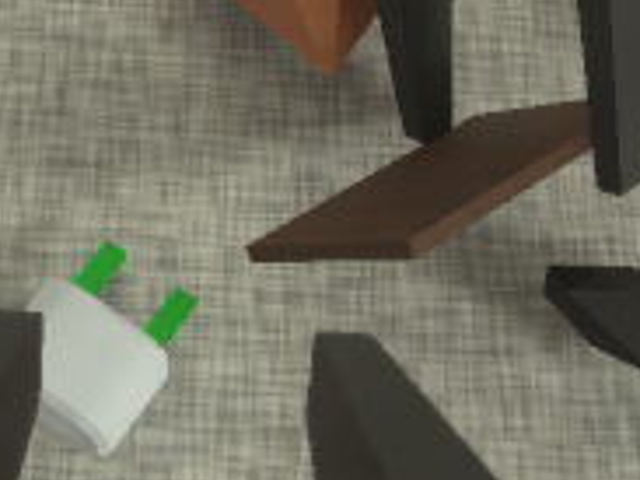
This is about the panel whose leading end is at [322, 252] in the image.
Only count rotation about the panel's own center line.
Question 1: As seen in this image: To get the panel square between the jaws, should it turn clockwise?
yes
